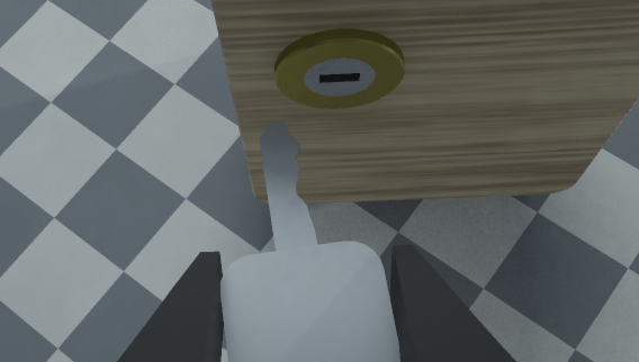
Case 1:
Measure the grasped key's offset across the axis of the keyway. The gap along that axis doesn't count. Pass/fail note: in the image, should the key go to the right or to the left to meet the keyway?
To the right

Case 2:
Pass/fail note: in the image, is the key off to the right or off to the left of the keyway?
Off to the left

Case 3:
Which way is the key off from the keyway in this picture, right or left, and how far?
Left, 12 mm

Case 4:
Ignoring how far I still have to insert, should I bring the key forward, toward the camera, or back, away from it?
I should bring it forward.

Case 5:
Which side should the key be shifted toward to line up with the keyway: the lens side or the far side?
the lens side

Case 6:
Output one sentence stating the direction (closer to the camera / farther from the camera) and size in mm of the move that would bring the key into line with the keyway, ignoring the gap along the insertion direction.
Move it 1 mm closer to the camera.

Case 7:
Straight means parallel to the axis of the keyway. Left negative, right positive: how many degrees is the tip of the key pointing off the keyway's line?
-6.9°
